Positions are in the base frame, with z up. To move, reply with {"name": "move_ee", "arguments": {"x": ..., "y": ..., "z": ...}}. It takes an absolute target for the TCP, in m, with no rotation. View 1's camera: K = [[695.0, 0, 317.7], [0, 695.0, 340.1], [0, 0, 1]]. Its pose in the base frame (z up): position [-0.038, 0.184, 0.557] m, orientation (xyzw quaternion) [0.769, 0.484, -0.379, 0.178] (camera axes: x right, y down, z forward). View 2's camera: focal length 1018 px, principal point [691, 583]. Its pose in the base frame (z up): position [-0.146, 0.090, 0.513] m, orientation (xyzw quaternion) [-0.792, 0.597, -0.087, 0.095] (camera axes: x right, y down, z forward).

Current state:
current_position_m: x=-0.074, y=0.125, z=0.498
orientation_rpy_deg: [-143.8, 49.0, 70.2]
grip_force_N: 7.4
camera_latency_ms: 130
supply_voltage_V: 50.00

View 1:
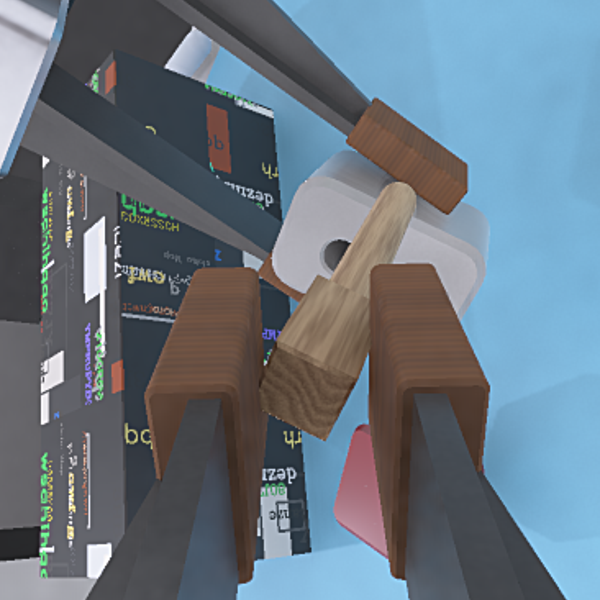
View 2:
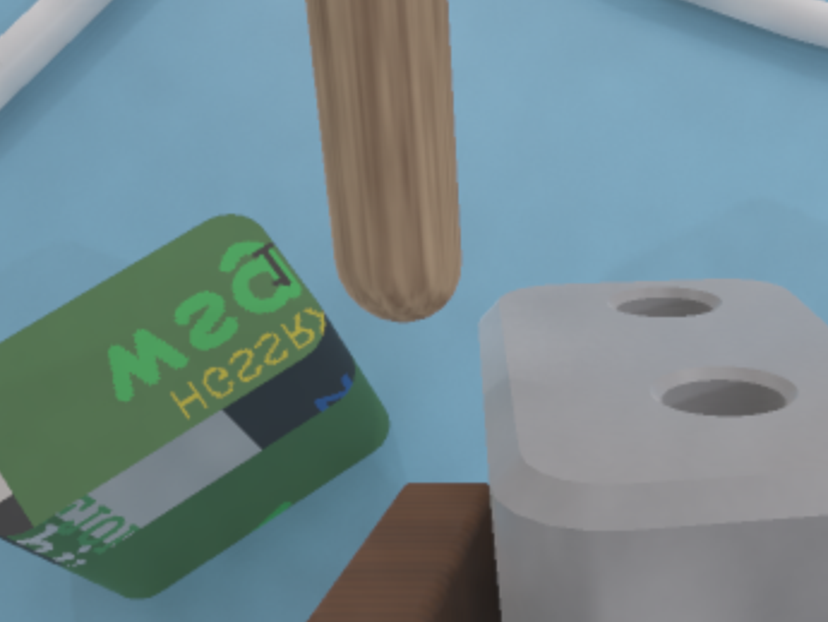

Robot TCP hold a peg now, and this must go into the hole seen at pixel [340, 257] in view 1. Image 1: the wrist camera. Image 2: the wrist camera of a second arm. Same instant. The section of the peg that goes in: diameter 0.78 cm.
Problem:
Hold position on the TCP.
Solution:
{"name": "move_ee", "arguments": {"x": -0.074, "y": 0.125, "z": 0.498}}

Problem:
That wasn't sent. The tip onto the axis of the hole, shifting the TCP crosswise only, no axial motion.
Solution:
{"name": "move_ee", "arguments": {"x": -0.070, "y": 0.105, "z": 0.500}}
